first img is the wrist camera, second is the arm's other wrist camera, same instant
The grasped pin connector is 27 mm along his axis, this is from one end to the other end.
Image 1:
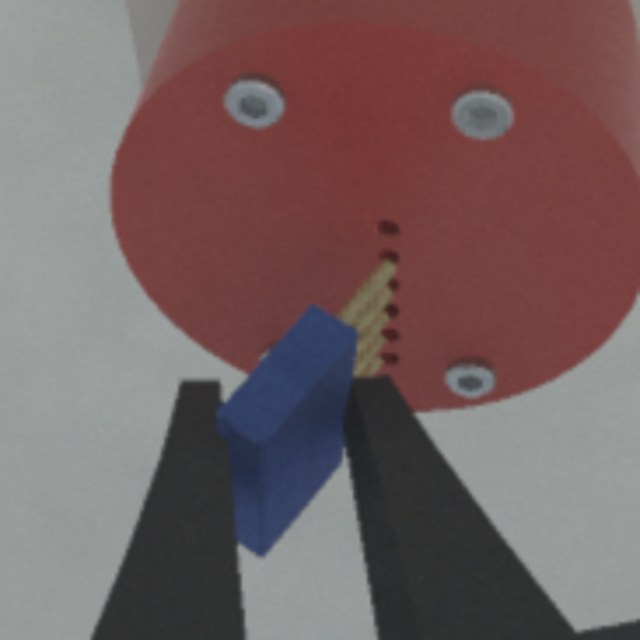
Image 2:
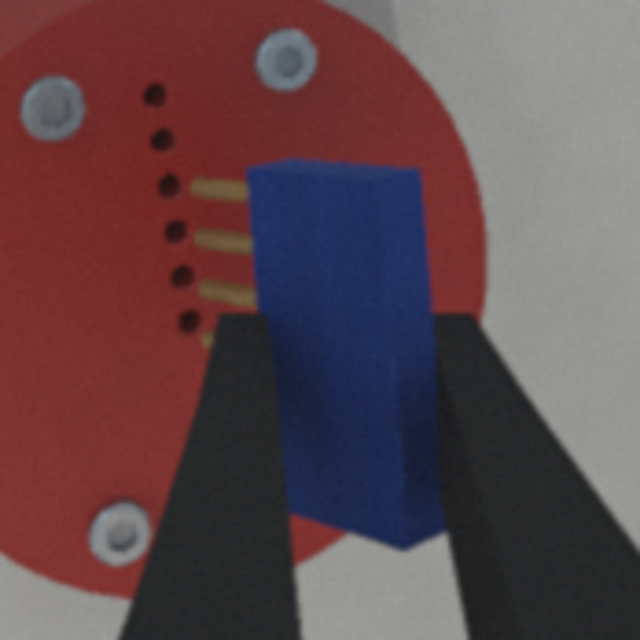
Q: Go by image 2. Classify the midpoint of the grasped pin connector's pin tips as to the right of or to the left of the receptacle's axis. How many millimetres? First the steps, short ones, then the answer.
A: Leading end at (207, 314), receptacle at (173, 210)
Gap along the axis ≈ 11.2 mm
Pushed straight in, it lands at (178, 278)
Its miss has a component of 5.0 px right
Scale that way ≈ 8.98 px/mm
Offset = 5.0 / 8.98 = 0.6 mm
Answer: right, 0.6 mm

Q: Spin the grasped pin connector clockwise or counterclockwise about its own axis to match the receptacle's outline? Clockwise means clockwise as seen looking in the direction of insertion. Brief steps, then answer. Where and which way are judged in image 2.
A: Across its leading end, its midline runs from (197, 180) to (217, 449)
Matched to the receptacle, that would run from (183, 184) to (231, 442)
So it's rolled about 8° clockwise
Answer: counterclockwise

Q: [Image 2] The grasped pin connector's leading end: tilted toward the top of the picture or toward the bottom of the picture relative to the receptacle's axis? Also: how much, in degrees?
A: down, 8°

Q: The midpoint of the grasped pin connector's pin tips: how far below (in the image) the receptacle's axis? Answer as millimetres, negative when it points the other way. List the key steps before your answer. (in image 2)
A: Leading end at (207, 314), receptacle at (173, 210)
Gap along the axis ≈ 11.2 mm
Pushed straight in, it lands at (178, 278)
Its miss has a component of 68.1 px toward the bottom of the picture
Scale that way ≈ 9.1 px/mm
Offset = 68.1 / 9.1 = 7.5 mm
Answer: 7.5

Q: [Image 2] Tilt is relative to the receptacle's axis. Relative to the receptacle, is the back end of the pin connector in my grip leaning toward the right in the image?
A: Yes

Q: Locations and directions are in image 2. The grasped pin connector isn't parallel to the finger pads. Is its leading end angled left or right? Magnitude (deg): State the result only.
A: left, 40°
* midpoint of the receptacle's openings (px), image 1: (388, 298)
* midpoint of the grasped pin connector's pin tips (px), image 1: (380, 326)
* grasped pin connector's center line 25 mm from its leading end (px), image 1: (253, 479)
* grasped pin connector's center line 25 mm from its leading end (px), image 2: (395, 352)
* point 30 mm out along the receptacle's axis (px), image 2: (261, 306)
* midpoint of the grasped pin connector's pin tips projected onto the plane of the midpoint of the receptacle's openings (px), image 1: (392, 259)
